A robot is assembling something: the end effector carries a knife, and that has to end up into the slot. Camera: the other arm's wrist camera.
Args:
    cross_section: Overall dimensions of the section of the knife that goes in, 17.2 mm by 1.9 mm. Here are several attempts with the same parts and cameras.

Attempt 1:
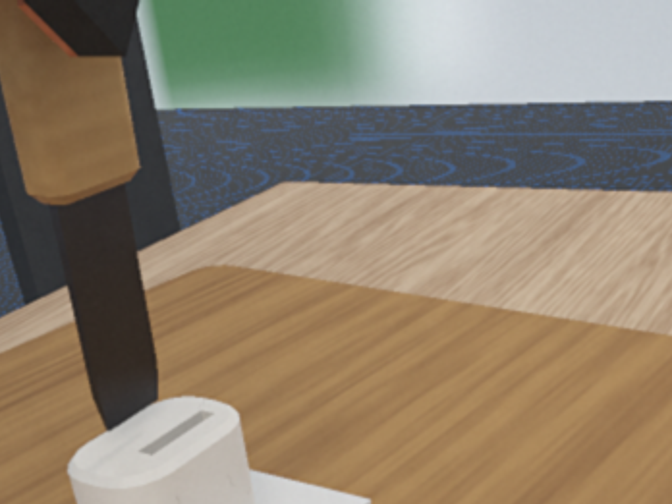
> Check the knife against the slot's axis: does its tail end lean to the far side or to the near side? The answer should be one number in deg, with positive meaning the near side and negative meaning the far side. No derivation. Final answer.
2
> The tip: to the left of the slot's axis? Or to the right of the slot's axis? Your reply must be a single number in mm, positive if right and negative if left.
-7.8
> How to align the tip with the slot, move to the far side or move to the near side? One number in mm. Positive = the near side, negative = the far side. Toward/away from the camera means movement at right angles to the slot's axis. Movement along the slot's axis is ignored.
2.8
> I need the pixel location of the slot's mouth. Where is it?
(177, 431)
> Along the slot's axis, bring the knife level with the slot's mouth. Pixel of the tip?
(138, 434)

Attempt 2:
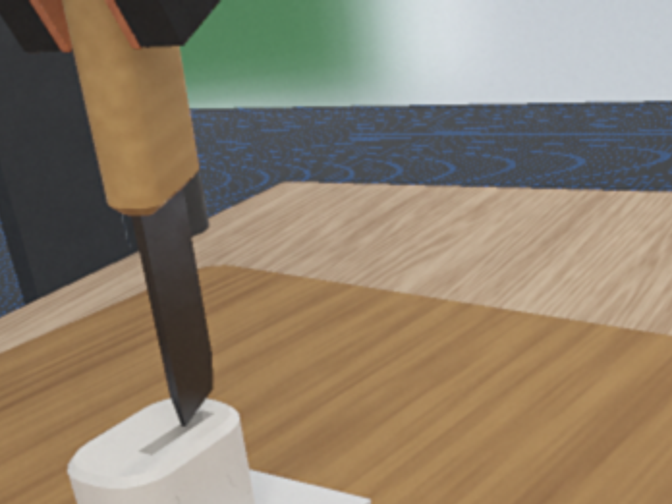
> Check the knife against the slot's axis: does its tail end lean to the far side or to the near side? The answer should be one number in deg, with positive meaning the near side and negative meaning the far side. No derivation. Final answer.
7
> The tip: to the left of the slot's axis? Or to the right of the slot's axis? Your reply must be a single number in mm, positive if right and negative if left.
5.1
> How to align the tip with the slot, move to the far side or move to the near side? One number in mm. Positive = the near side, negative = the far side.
4.4
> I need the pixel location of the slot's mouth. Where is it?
(177, 431)
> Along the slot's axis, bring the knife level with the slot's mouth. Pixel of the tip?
(200, 417)

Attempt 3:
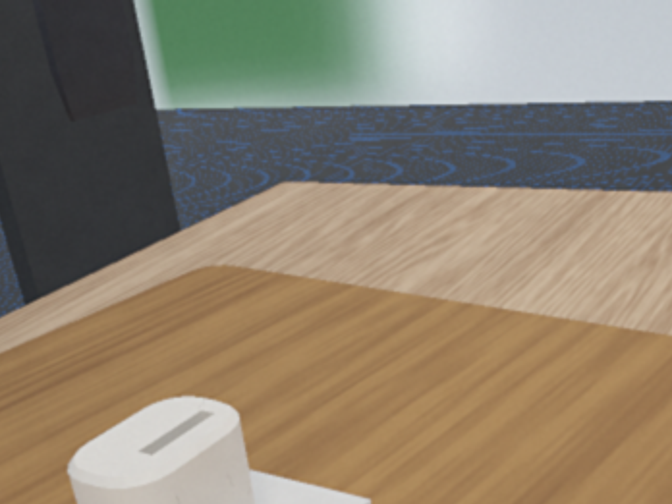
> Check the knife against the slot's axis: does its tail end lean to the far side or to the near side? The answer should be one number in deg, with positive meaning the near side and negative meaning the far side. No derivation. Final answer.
0
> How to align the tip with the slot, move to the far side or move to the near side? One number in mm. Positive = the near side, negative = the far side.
-0.3
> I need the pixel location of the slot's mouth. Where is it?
(177, 431)
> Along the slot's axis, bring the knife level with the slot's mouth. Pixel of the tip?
(177, 432)

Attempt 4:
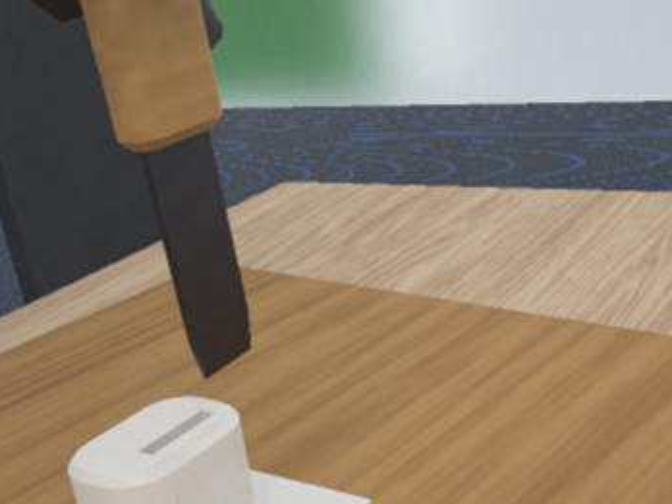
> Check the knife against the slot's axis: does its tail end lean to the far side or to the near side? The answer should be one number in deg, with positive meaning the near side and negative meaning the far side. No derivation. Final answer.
0
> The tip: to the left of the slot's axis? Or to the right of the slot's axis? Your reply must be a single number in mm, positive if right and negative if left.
12.9
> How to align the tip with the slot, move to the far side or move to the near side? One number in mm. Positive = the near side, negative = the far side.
5.9
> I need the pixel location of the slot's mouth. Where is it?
(177, 431)
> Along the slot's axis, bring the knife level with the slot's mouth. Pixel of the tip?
(236, 407)

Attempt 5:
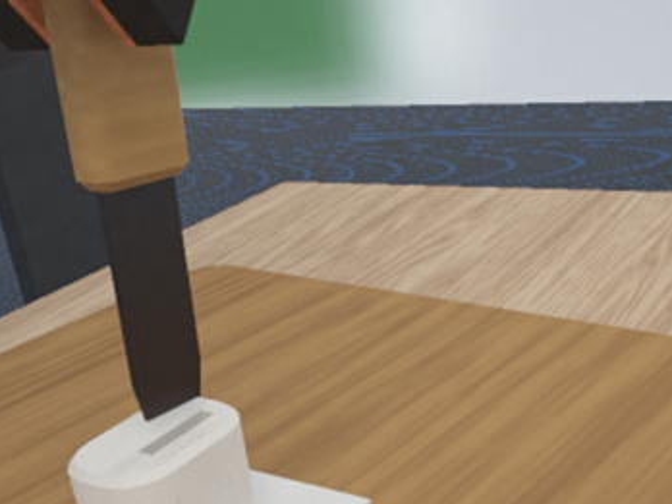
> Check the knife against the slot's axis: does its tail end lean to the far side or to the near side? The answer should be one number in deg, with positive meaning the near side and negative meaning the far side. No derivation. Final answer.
-1
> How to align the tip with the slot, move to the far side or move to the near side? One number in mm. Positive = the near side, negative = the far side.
2.9
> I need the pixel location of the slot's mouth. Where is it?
(177, 431)
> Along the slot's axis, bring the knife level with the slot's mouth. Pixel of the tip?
(177, 425)

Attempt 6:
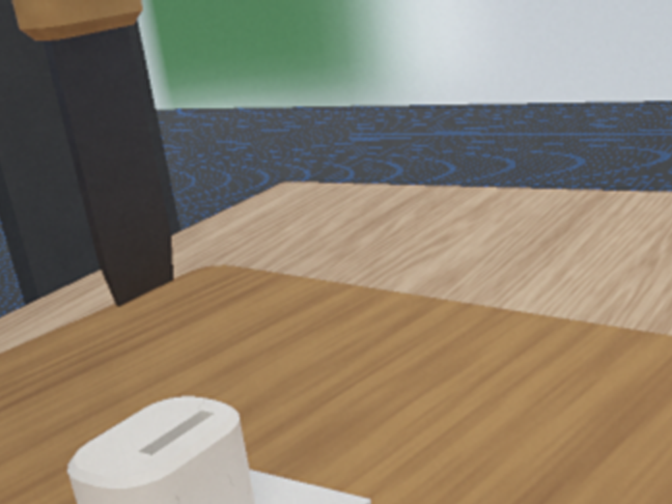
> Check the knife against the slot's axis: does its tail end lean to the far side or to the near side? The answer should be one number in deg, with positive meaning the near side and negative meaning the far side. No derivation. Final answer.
0
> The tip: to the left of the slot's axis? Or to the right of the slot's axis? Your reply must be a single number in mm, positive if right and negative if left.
0.0
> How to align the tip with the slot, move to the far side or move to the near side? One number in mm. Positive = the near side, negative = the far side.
0.0
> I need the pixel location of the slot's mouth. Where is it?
(177, 431)
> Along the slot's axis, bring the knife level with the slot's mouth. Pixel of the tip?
(177, 431)

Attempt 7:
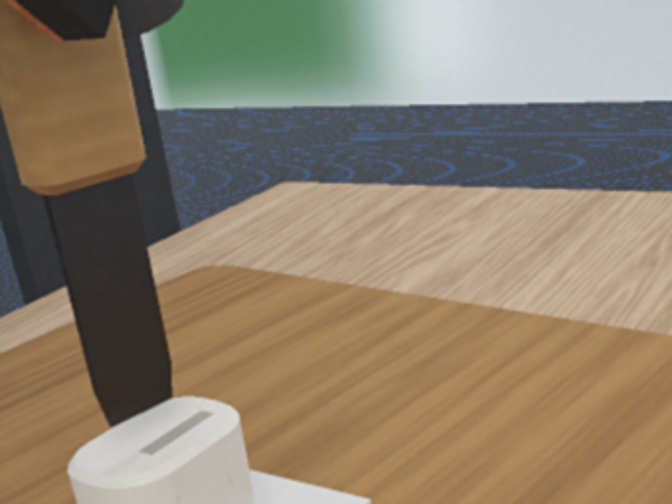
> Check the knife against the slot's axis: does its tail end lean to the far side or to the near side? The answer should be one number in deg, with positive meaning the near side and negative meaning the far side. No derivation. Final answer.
1
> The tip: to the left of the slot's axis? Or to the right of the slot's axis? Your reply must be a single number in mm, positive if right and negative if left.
-6.0
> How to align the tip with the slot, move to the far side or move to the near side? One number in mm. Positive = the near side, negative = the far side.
-1.7
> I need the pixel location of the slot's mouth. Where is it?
(177, 431)
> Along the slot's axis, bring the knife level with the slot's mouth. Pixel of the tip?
(149, 442)

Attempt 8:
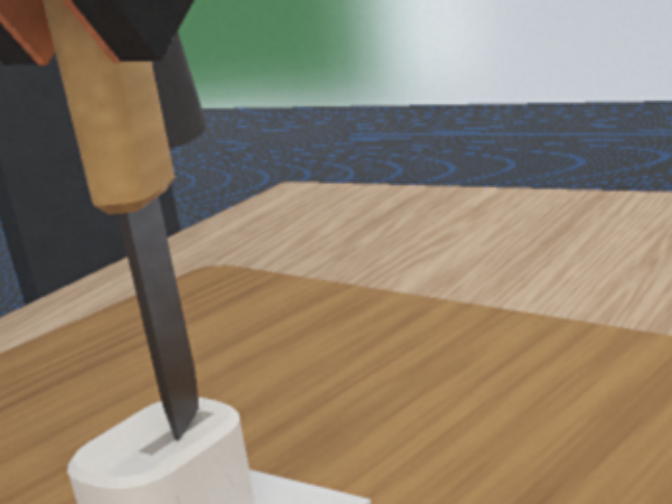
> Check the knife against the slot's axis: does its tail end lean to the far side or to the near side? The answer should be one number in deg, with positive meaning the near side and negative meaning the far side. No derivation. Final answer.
-2
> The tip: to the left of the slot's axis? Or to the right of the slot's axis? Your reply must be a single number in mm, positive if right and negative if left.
2.3
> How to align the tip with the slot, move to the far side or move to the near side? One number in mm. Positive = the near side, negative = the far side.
0.2
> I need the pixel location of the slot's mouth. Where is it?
(177, 431)
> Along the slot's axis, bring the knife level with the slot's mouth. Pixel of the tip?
(188, 429)
